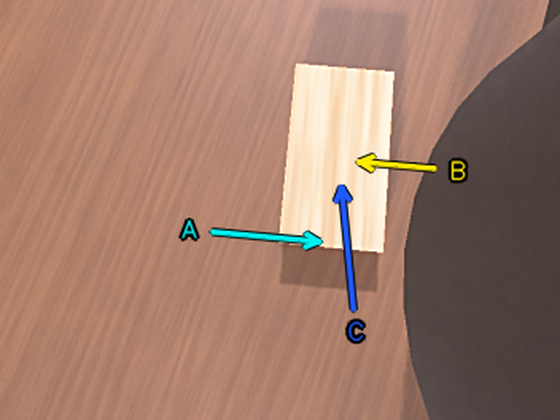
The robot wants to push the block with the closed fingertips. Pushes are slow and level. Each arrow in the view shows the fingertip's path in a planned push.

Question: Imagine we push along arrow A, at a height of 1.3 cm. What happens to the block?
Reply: It slides, and turns counterclockwise by about 25° (seen from above).
